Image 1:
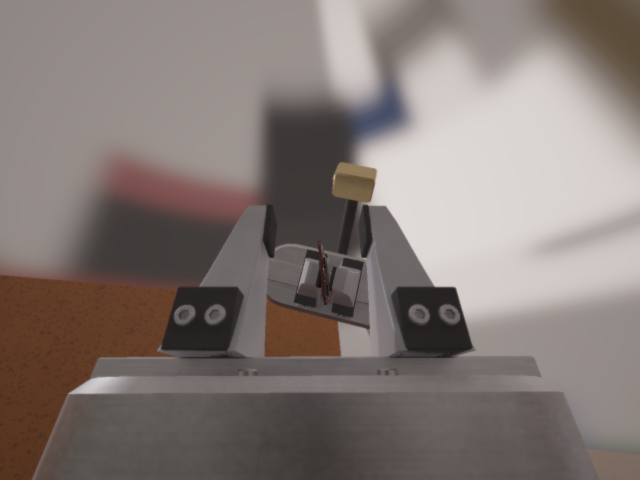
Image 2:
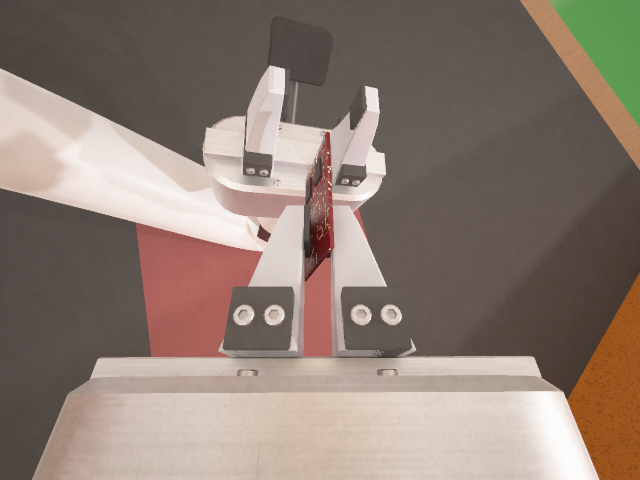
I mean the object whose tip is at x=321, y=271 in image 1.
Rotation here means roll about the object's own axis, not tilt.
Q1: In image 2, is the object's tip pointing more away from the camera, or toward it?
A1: Away
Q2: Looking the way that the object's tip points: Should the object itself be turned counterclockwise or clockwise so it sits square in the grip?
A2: Counterclockwise
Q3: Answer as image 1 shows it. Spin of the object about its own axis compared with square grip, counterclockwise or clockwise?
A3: Counterclockwise
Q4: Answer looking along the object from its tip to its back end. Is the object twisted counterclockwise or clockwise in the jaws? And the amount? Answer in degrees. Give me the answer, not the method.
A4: 19.4° counterclockwise
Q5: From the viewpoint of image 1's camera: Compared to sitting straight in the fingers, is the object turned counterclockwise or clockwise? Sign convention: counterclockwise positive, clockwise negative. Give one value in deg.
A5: 19.4
